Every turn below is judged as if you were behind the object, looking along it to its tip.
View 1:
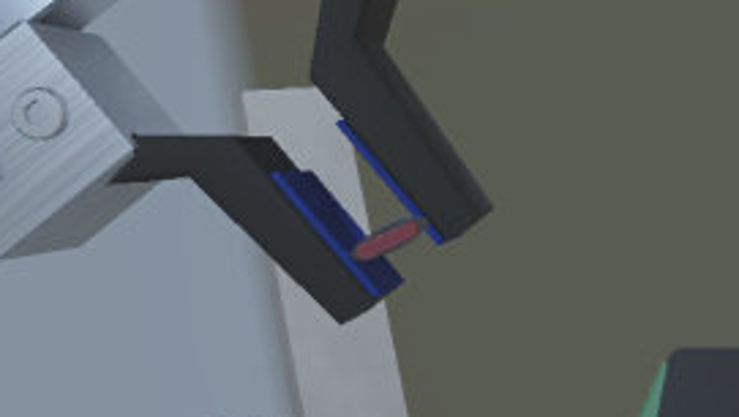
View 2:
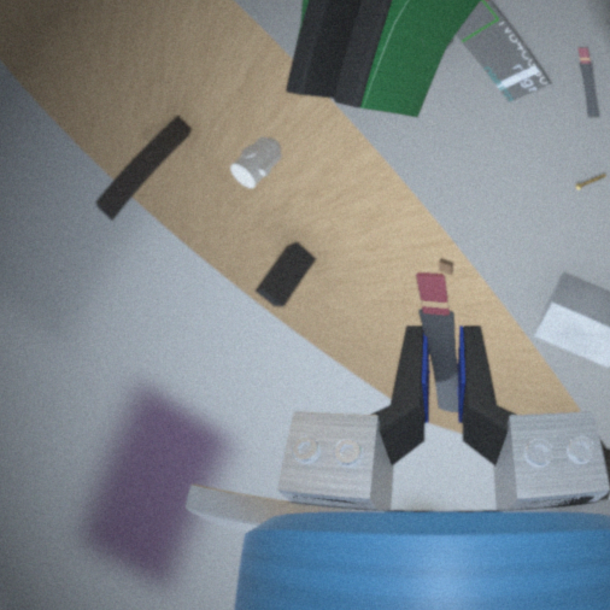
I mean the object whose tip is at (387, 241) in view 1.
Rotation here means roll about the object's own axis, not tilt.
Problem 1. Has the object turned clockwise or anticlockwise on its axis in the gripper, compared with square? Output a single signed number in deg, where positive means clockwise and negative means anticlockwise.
-14
